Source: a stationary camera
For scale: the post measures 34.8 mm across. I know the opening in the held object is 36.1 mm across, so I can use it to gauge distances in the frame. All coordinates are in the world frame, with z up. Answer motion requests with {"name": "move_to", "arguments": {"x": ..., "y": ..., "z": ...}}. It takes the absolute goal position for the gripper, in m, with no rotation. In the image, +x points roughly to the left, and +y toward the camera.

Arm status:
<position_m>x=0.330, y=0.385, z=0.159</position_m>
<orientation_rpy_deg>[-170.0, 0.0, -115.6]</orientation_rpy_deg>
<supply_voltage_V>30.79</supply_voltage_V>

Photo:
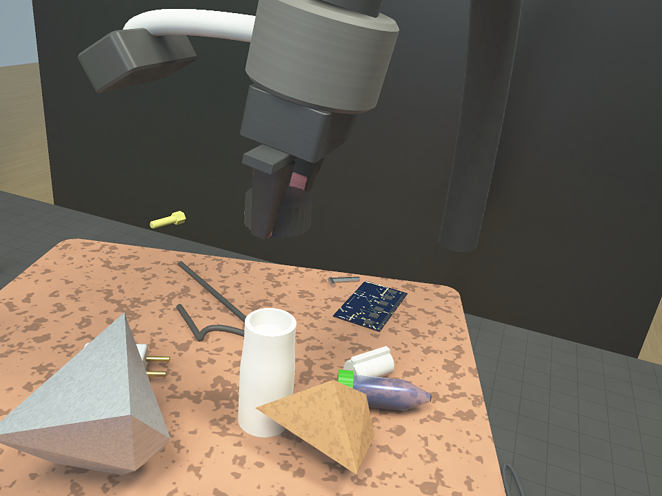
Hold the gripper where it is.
{"name": "move_to", "arguments": {"x": 0.330, "y": 0.385, "z": 0.159}}

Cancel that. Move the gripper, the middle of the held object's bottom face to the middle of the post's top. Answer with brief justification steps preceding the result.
Now at x=0.330, y=0.385, z=0.159
Move by x=0.000, y=0.000, z=-0.072
x: 0.330 + 0.000 = 0.330
y: 0.385 + 0.000 = 0.385
z: 0.159 - 0.072 = 0.087
So: {"name": "move_to", "arguments": {"x": 0.330, "y": 0.385, "z": 0.087}}
